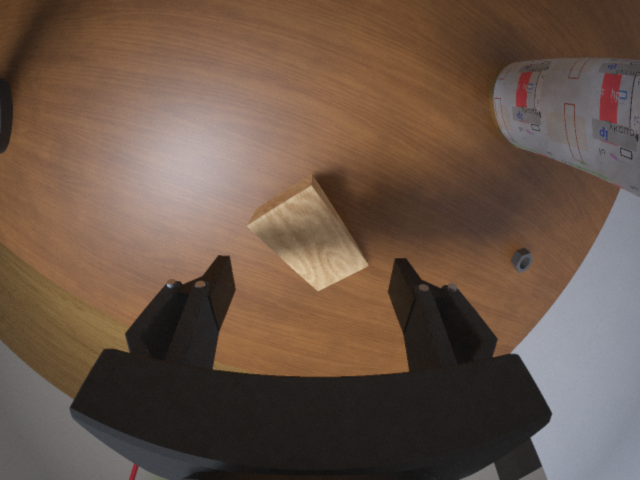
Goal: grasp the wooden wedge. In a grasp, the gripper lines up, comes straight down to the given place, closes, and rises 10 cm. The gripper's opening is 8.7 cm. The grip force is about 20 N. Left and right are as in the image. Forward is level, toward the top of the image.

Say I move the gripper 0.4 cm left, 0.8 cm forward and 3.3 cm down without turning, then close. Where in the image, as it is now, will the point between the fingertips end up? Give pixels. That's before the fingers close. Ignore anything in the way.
(306, 234)

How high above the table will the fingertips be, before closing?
1.5 cm

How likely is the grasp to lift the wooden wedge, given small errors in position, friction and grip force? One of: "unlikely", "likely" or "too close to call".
unlikely

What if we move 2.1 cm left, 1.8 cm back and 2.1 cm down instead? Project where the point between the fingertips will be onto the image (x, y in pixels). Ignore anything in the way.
(279, 280)

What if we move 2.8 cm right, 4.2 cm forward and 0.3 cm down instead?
(369, 199)

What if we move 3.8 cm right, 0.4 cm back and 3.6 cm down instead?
(369, 248)
